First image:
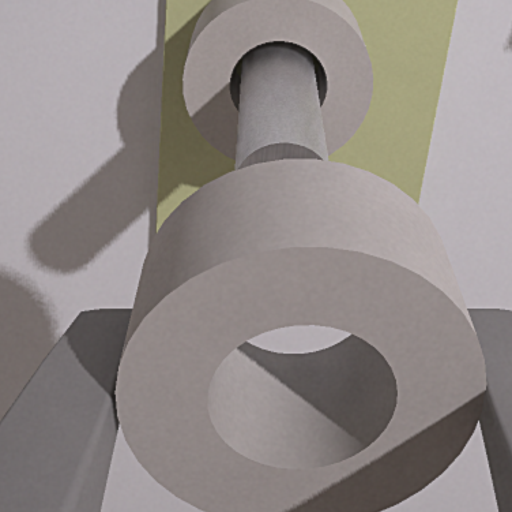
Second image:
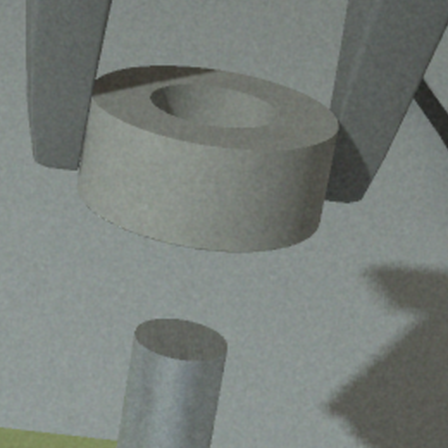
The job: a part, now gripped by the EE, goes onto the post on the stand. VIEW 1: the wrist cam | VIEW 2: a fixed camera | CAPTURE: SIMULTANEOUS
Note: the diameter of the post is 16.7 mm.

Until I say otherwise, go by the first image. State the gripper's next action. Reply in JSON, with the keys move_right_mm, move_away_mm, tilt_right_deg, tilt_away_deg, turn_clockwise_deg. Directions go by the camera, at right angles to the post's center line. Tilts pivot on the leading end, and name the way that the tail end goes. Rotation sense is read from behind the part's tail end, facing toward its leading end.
{"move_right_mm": -1.1, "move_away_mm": 0.0, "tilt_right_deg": 0, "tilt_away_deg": 0, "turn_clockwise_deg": 0}
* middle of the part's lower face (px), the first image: (296, 292)
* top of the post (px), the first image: (283, 186)
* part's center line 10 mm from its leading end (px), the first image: (299, 348)
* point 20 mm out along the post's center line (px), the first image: (286, 263)
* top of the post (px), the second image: (181, 339)
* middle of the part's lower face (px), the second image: (197, 203)
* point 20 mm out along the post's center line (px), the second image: (198, 236)
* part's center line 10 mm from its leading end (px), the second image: (206, 148)
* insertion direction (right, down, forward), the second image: [-0.10, 0.92, 0.38]
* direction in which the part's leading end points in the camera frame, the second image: [-0.10, 0.92, 0.38]
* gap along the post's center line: 26.1 mm
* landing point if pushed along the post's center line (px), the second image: (174, 339)
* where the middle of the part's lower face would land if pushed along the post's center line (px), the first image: (289, 185)

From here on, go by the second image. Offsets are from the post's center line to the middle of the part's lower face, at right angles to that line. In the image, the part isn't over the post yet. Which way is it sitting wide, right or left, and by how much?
Left, 1.1 mm

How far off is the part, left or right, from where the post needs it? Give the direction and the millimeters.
1.1 mm left
